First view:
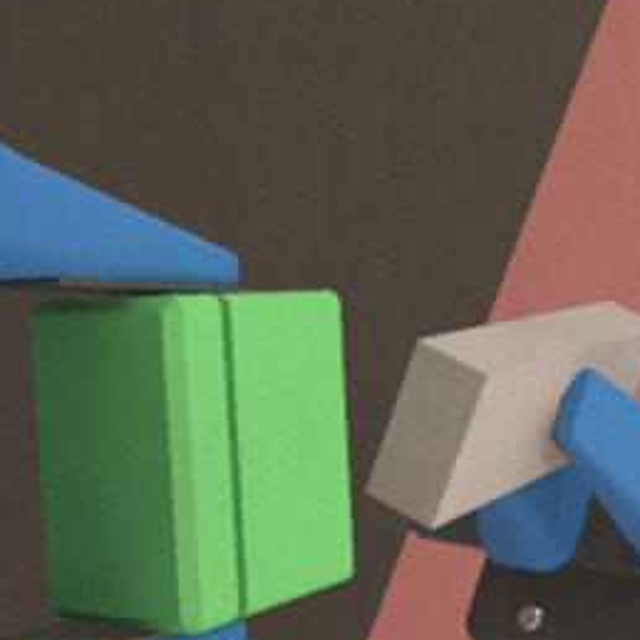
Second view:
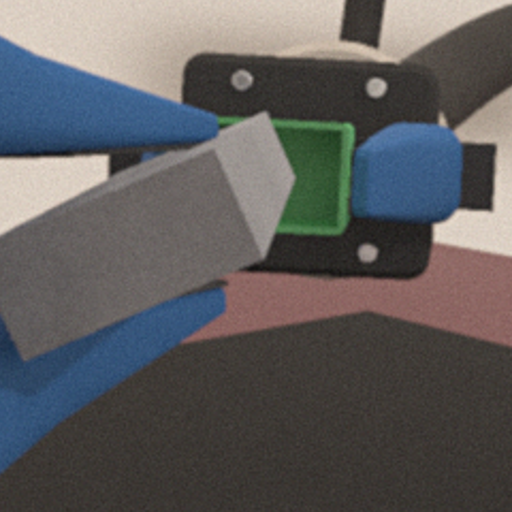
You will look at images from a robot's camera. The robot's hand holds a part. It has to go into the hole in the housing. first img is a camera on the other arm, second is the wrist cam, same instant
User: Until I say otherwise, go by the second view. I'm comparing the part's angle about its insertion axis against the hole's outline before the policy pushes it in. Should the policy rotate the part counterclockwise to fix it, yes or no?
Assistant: No.
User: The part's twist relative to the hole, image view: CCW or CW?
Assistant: CCW
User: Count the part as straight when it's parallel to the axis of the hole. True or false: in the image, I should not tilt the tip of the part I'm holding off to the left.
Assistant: True
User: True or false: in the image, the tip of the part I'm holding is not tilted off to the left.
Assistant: False
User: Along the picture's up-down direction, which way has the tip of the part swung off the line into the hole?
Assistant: Upward
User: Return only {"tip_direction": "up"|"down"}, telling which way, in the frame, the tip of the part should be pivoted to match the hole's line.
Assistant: {"tip_direction": "down"}
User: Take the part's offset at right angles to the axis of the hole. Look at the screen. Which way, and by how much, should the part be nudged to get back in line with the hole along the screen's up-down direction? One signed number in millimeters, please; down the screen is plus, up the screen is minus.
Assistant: +1.4 mm
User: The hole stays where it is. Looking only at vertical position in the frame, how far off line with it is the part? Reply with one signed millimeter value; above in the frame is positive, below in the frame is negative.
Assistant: +1.4 mm
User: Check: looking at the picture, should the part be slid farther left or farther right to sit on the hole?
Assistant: Farther right
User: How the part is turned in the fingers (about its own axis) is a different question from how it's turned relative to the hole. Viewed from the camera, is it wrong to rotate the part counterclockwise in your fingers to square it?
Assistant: Yes
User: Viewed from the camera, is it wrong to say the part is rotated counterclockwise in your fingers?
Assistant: No
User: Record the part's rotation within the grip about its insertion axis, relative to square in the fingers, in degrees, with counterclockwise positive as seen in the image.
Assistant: +21°
